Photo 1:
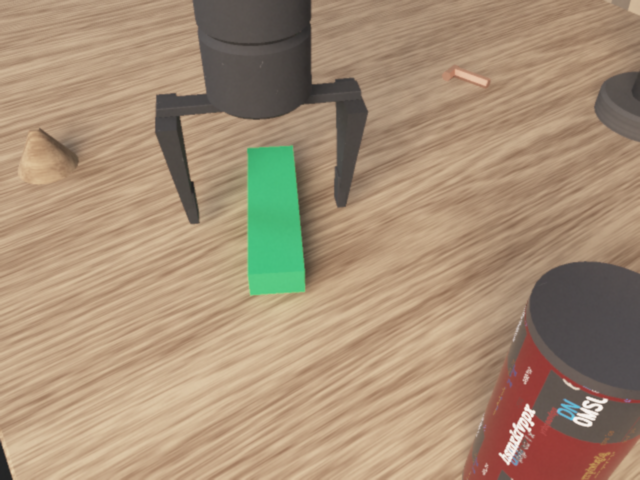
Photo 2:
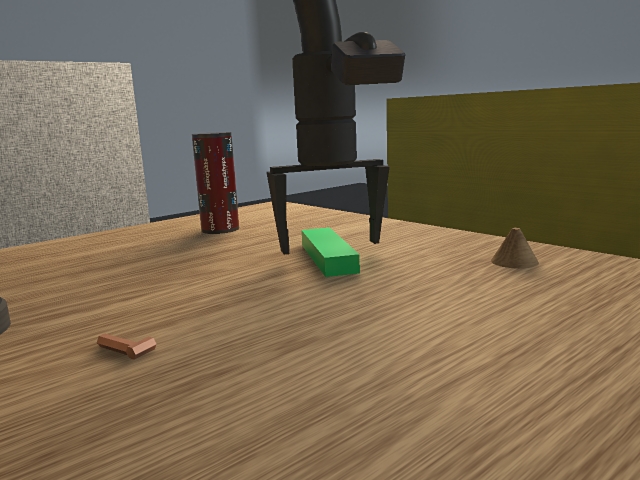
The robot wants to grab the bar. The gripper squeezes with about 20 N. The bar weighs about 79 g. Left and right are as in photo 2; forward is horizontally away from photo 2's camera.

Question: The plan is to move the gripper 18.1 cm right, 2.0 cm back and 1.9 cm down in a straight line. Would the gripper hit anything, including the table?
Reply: Yes.
